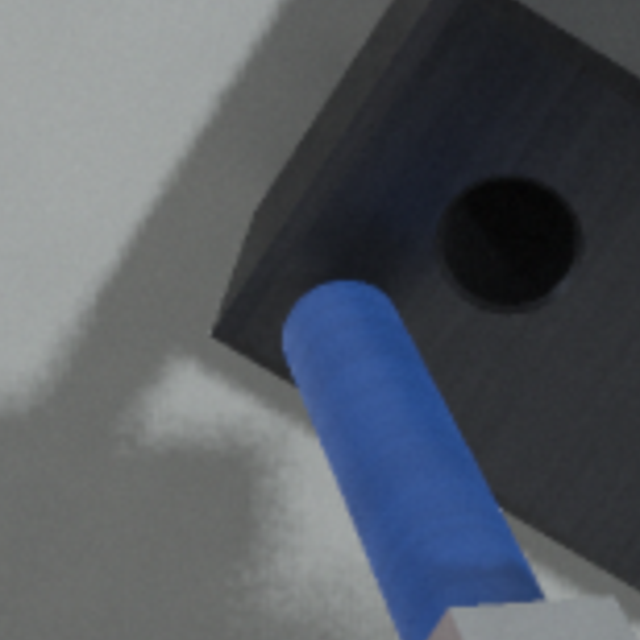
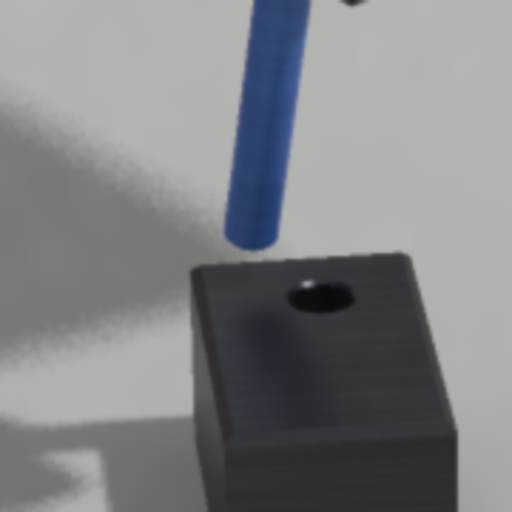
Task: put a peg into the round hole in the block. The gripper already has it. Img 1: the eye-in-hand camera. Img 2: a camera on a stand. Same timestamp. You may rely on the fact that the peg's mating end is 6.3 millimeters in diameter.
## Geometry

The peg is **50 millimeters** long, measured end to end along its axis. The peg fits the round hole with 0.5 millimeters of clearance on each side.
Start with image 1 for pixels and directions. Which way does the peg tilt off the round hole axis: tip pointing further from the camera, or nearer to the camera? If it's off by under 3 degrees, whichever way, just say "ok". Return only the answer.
ok
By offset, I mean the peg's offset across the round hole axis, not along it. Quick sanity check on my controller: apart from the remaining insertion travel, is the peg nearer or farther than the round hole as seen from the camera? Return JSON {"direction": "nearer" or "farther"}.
{"direction": "farther"}
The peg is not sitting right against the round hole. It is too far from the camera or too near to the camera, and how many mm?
Too far from the camera, by 4.3 mm.
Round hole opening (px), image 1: [509, 245]
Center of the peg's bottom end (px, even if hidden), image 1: [339, 330]
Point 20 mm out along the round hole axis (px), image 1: [500, 385]
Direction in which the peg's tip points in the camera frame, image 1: [-0.23, -0.36, 0.90]
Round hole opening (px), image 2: [321, 296]
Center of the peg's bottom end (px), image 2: [250, 236]
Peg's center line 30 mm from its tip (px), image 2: [278, 29]
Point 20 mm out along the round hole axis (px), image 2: [319, 136]
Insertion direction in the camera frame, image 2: [0.02, 0.83, 0.55]
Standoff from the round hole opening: 5.2 mm
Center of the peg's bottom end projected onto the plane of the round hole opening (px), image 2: [251, 277]
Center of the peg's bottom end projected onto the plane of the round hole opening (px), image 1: [347, 296]
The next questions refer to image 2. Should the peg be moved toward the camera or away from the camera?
toward the camera
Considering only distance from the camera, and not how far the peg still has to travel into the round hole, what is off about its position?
It is too far from the camera
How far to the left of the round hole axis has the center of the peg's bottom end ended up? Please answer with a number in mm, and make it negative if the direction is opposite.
7.9
